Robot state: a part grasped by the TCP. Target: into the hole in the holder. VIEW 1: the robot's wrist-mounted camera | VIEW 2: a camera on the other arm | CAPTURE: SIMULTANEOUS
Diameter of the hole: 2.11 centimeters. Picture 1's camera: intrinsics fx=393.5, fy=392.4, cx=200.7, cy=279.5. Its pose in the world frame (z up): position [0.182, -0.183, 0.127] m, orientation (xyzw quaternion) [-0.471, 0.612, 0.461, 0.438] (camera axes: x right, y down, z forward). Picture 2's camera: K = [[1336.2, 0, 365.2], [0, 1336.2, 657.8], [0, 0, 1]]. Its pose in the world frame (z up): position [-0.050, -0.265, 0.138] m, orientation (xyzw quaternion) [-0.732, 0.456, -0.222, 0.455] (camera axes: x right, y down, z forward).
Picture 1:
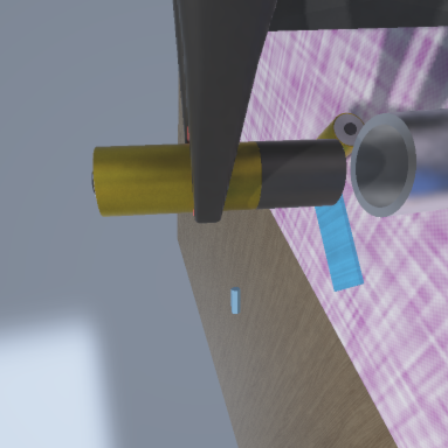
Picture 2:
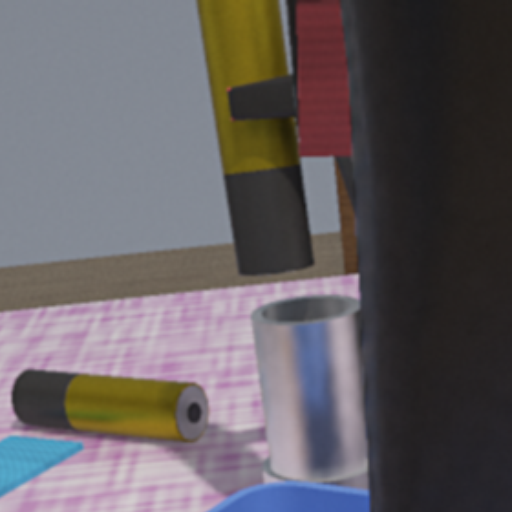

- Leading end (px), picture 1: (332, 172)
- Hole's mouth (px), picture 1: (379, 167)
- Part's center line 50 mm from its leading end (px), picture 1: (154, 180)
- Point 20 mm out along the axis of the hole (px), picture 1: (309, 174)
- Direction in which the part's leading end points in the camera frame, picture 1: [0.99, -0.06, 0.09]
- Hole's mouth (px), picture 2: (306, 309)
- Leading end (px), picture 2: (276, 270)
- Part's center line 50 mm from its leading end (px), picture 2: (243, 39)
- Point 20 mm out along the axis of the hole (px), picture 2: (296, 221)
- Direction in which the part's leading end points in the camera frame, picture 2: [0.12, 0.92, 0.37]
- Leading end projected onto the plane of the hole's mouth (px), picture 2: (280, 303)
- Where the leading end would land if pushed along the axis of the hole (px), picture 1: (357, 170)
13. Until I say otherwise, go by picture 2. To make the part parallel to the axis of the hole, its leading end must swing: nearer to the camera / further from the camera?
Further
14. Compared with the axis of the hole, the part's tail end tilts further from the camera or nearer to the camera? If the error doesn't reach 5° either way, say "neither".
Further
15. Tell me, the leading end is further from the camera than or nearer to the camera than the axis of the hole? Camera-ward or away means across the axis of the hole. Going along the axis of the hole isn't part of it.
Further
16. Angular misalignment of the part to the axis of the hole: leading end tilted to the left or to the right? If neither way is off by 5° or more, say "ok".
ok
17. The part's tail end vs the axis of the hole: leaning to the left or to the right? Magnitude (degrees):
Left, 1°
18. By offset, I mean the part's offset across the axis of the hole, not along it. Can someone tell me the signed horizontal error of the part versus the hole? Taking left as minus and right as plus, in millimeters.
-5.8 mm
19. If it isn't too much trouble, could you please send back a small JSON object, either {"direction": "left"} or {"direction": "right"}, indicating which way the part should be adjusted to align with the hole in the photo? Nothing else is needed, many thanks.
{"direction": "right"}
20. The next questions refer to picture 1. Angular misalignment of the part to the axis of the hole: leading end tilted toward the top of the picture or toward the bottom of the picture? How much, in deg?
Down, 4°
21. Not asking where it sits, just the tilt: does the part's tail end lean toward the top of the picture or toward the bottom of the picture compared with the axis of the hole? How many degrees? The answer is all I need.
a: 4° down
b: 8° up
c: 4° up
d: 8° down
c
